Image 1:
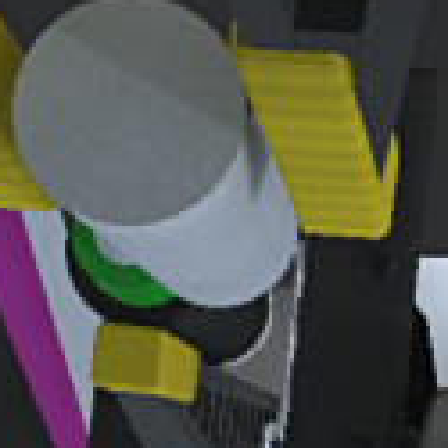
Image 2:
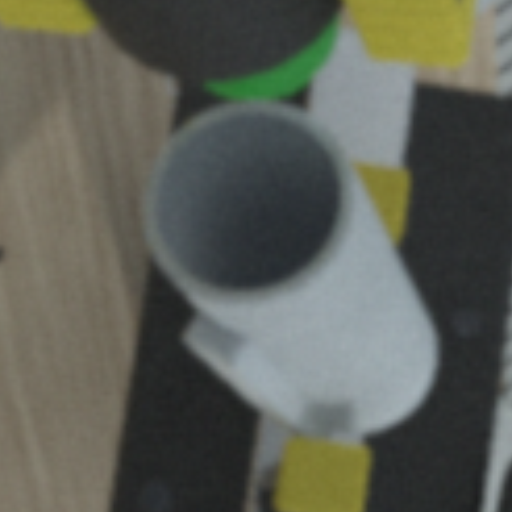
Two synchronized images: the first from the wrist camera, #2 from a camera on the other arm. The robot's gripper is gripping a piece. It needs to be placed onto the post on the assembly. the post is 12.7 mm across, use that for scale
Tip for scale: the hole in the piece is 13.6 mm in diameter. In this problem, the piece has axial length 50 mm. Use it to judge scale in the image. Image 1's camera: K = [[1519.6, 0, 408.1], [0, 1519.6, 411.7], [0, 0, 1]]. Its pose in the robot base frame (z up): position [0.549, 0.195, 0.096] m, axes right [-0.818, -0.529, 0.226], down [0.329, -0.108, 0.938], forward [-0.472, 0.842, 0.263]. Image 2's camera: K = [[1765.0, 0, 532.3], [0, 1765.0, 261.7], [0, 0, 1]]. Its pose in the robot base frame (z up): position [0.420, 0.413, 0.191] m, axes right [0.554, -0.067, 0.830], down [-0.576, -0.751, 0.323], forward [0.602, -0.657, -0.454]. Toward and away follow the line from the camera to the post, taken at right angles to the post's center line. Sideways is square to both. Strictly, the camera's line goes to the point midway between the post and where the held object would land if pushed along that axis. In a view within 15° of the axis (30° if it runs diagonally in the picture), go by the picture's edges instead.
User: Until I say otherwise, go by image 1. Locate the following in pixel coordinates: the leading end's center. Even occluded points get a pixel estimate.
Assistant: (219,229)
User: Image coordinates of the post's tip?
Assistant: (112,223)
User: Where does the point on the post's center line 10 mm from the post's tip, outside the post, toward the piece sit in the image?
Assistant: (92,205)
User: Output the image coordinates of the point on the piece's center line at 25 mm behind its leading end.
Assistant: (183,181)
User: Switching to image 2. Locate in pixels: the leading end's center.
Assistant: (248,200)
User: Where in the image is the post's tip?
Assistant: (279,63)
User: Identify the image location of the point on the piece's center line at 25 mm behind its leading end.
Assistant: (311,290)
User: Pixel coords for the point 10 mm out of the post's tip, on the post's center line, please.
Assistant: (304,111)
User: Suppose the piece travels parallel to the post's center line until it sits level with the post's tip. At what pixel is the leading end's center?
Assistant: (248,200)
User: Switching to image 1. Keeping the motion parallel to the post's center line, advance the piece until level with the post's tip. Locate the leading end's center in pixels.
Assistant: (219,229)
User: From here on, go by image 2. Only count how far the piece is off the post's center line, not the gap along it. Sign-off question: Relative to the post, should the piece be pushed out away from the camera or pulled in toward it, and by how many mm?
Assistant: Out away from the camera, 8.0 mm
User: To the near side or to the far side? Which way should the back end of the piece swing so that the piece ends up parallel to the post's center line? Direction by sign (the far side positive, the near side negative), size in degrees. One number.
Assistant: 0.0
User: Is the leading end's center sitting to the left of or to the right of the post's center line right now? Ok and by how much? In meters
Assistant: 0.0071 m left
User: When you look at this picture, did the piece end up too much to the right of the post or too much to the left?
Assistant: left
